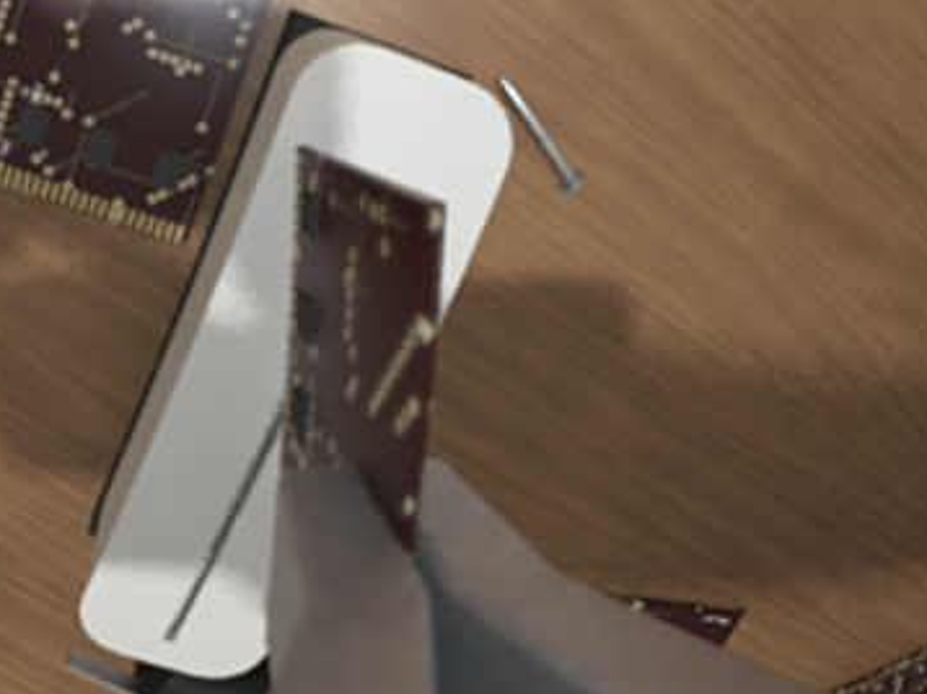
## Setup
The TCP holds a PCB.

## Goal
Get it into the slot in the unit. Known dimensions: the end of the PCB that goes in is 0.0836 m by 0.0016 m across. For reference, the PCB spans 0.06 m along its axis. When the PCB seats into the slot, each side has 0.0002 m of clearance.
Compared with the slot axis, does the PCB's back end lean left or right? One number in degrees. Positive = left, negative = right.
-6.8
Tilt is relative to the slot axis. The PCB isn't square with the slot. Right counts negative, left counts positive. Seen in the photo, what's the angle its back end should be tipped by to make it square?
6.8°
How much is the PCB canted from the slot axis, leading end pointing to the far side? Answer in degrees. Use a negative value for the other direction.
5.2
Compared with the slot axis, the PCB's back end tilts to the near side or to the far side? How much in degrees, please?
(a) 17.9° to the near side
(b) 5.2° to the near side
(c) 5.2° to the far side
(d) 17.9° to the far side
b
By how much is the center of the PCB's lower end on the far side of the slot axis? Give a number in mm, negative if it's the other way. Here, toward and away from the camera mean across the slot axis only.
-12.1
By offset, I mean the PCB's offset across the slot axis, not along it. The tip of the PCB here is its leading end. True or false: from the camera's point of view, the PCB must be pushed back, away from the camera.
True
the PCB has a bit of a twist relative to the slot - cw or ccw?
ccw
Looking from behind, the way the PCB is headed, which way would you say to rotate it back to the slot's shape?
Clockwise.
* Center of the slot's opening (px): [257, 466]
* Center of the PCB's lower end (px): [287, 415]
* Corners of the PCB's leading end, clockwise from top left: [295, 158], [306, 158], [274, 628], [264, 629]
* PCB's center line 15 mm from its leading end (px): [306, 454]
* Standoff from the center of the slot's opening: 6.2 mm
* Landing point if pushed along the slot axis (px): [285, 398]
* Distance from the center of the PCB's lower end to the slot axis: 13.3 mm
